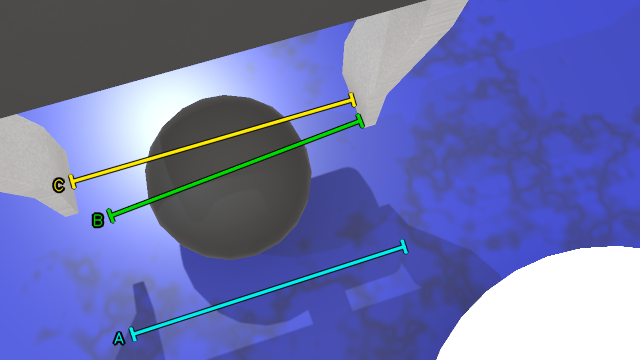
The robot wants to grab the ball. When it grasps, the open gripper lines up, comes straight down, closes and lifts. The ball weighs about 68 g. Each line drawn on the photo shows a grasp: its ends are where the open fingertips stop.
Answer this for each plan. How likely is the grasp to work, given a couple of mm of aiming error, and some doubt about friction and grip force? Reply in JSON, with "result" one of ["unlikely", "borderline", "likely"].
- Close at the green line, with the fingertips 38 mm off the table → {"result": "likely"}
